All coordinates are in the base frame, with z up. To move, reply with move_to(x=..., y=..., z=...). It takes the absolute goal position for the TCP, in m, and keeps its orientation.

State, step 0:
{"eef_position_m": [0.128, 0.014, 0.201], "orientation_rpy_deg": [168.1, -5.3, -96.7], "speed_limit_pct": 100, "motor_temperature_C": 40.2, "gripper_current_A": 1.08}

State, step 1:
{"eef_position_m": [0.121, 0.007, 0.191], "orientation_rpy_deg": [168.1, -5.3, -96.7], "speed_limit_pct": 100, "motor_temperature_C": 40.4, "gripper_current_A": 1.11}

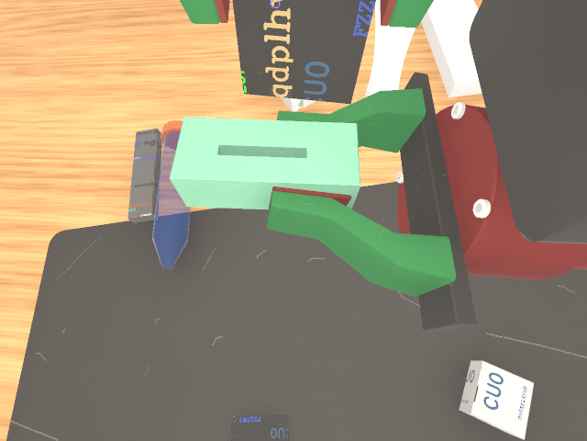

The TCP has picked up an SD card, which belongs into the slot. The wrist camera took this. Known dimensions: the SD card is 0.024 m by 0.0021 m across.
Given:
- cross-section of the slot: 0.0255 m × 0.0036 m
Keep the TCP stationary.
move_to(x=0.121, y=0.007, z=0.191)

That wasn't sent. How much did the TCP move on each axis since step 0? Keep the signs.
[-0.007, -0.007, -0.010]
